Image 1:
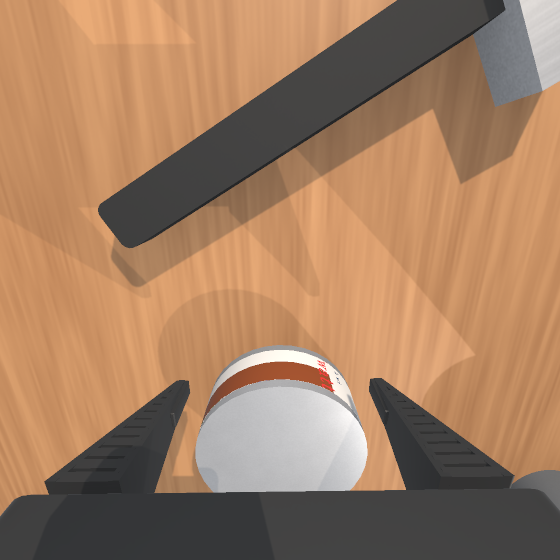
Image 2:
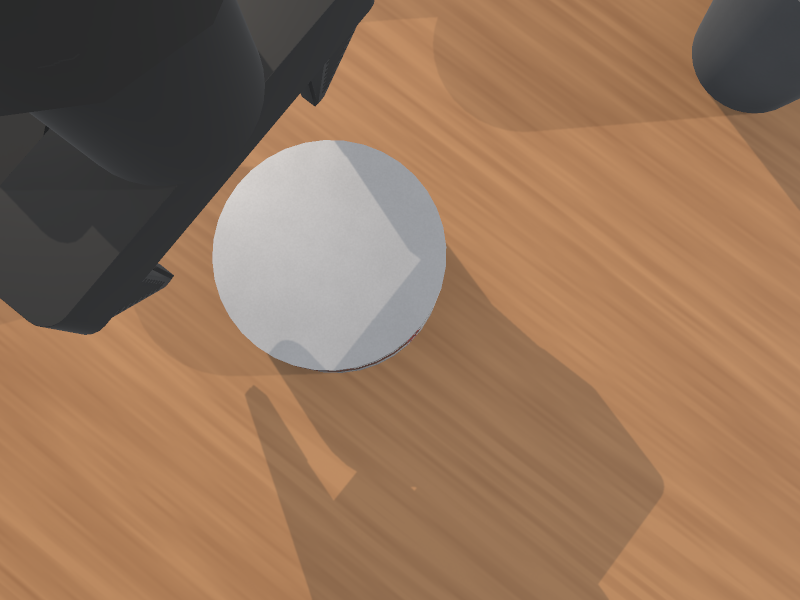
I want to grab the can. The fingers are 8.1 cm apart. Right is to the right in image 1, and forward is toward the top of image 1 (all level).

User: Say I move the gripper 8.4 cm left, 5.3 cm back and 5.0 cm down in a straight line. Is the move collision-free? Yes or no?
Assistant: No
